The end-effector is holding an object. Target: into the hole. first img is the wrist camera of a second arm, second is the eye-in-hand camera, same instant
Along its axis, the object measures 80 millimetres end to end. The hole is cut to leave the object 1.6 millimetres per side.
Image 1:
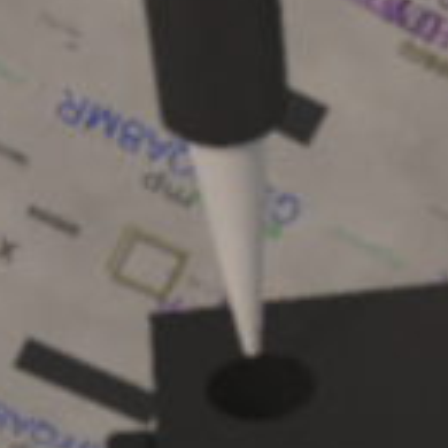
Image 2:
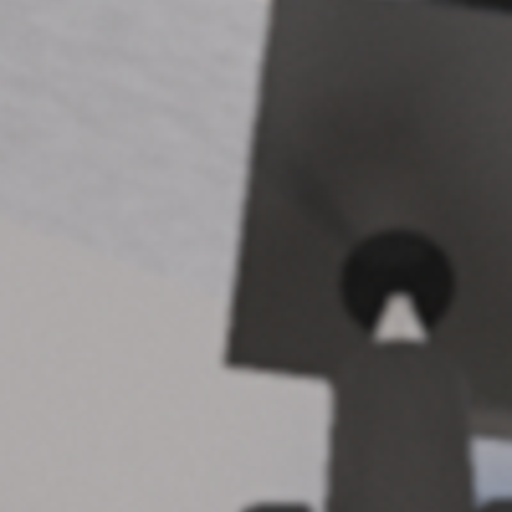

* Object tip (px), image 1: [252, 349]
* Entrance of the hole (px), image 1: [260, 386]
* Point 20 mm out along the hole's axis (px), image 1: [244, 198]
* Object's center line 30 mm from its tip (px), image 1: [217, 39]
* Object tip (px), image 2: [399, 305]
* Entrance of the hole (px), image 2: [397, 285]
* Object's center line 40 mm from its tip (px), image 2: [400, 484]
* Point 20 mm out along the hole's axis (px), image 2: [405, 358]
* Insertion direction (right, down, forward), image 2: [-0.02, -0.38, 0.92]
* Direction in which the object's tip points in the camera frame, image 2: [0.01, -0.39, 0.92]
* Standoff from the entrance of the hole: 4 mm
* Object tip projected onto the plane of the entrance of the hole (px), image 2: [397, 290]
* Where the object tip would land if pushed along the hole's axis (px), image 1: [255, 387]
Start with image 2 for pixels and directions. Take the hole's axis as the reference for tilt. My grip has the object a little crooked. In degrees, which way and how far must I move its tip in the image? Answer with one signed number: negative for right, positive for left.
2°
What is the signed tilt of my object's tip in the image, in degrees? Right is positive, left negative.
2°
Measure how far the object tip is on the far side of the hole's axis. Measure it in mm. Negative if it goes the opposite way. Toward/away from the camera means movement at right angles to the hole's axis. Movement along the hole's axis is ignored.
+1
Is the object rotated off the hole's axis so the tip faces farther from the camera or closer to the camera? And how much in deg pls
Closer, 1°
